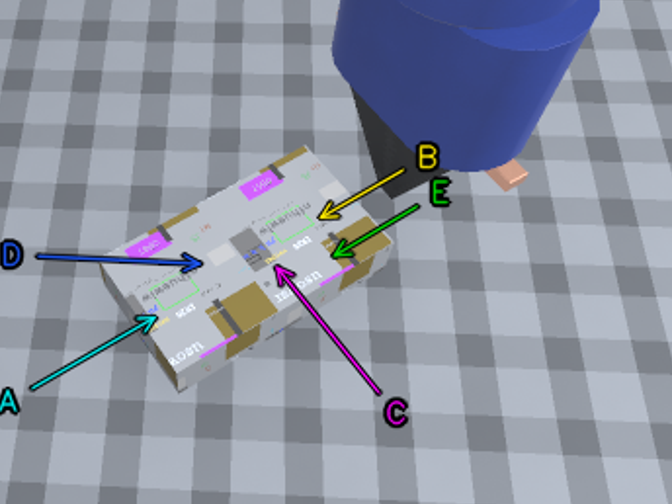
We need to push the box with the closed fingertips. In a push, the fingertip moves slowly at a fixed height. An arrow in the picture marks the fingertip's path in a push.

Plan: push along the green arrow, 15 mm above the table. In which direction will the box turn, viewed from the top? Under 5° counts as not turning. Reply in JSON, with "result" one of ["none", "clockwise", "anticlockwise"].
{"result": "clockwise"}
